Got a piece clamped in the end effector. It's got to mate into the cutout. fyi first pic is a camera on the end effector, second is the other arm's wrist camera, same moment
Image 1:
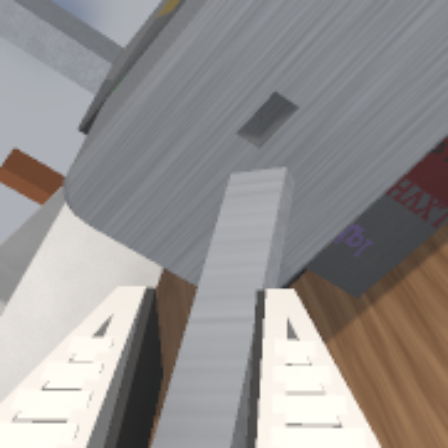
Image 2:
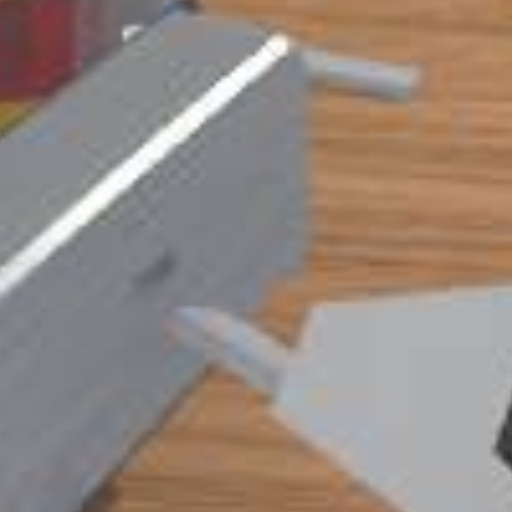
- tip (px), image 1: (262, 178)
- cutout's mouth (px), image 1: (267, 120)
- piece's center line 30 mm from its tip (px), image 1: (215, 378)
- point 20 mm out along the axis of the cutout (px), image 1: (261, 203)
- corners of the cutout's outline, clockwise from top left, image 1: (275, 91), (299, 107), (259, 148), (235, 133)
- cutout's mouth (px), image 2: (155, 277)
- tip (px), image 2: (194, 320)
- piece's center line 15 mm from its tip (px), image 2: (263, 361)
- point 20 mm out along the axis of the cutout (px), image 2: (264, 312)
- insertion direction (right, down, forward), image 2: [-0.90, -0.27, 0.34]
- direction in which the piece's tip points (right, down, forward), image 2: [-0.76, -0.41, 0.51]
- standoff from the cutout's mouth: 9.6 mm
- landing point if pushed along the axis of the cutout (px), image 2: (143, 303)
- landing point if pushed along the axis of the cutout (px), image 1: (265, 141)

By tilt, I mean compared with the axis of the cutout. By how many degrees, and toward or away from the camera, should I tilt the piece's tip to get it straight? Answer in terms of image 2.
11 degrees, toward the camera.

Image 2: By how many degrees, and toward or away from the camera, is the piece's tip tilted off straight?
11 degrees, away from the camera.

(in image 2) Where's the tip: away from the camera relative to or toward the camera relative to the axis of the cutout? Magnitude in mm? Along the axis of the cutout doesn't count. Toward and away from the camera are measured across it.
toward, 1.0 mm

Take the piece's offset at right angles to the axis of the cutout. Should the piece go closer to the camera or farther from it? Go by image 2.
Farther

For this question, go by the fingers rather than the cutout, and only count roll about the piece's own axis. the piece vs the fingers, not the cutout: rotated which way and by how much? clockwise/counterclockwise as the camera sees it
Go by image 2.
counterclockwise, 22°

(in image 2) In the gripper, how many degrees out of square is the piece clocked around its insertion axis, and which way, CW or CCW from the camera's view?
22° CCW

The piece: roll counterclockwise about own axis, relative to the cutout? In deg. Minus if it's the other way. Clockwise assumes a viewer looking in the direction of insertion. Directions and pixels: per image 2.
-31

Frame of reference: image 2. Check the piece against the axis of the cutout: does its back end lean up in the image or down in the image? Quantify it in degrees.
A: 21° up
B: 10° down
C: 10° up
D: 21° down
B

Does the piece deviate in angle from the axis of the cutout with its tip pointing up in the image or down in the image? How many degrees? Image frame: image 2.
up, 10°
